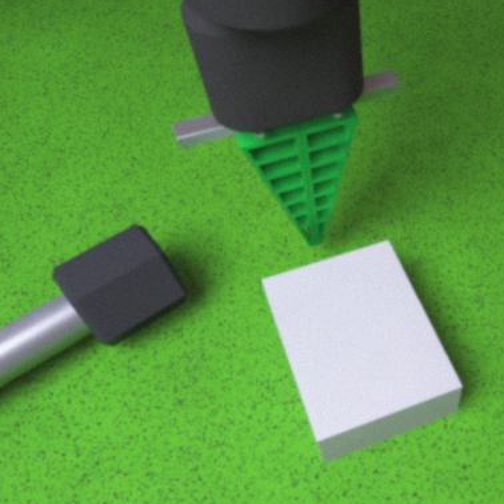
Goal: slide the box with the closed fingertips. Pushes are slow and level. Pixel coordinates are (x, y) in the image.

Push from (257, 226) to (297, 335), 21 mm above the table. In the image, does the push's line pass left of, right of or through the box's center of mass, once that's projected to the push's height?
Left of it

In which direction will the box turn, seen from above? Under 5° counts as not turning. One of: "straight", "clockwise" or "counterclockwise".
counterclockwise
